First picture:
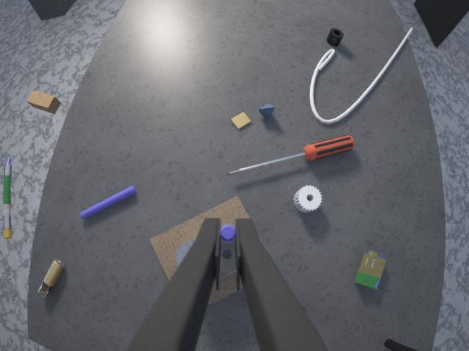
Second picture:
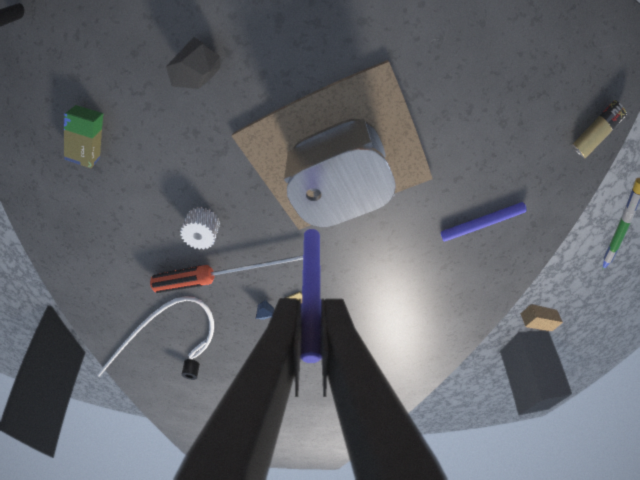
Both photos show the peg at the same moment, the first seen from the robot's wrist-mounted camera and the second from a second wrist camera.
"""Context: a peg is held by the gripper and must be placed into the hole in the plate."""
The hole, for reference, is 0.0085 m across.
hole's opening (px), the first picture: [227, 254]
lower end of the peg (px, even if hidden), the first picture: [227, 237]
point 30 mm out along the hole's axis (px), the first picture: [226, 255]
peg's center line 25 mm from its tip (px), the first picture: [228, 236]
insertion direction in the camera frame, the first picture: [-0.03, 0.28, 0.96]
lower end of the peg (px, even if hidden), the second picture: [311, 233]
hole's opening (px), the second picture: [313, 194]
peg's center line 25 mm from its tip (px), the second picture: [311, 269]
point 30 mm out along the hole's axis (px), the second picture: [313, 232]
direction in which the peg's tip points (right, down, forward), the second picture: [-0.01, -0.69, 0.73]
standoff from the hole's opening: 15.6 mm
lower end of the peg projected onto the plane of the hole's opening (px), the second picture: [312, 214]
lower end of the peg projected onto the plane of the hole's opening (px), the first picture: [227, 238]
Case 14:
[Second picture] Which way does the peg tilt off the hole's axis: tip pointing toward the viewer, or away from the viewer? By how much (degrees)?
0°
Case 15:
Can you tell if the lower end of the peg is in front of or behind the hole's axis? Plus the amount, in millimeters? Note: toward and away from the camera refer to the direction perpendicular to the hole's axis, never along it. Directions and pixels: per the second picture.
13.8 mm behind
